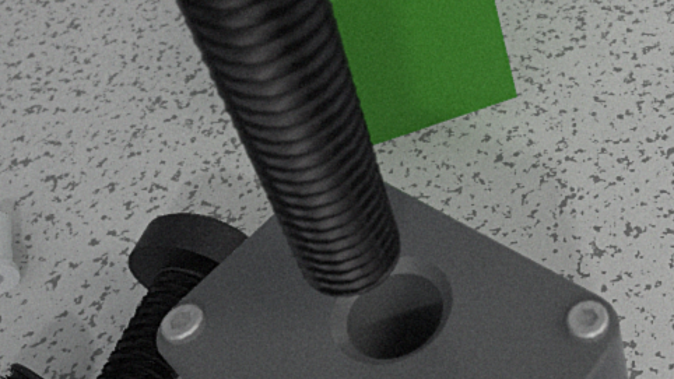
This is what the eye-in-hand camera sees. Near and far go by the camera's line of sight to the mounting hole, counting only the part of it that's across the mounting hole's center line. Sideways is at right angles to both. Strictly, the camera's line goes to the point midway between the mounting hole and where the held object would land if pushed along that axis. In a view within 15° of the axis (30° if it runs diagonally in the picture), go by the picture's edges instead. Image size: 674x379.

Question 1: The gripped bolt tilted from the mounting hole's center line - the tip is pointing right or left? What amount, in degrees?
left, 3°
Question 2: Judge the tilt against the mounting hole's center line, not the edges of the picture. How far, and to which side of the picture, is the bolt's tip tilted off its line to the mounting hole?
3° to the left
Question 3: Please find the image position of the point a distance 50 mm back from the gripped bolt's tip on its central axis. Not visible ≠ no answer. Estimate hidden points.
(269, 33)
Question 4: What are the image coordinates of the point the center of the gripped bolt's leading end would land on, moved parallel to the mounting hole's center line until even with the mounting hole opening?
(373, 299)
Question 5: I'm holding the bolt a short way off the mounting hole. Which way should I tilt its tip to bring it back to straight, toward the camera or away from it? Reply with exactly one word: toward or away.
toward
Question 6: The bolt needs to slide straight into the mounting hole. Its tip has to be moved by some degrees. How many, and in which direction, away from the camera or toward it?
6 degrees, toward the camera.
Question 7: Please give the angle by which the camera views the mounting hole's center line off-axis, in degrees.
36°
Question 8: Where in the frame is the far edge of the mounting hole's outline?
(375, 273)
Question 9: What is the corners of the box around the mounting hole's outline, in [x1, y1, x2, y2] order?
[343, 267, 440, 352]
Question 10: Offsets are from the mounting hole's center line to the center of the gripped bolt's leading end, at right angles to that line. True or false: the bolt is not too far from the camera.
False
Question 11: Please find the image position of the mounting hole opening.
(391, 308)
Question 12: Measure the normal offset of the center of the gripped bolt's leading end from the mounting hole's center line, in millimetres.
4.0 mm
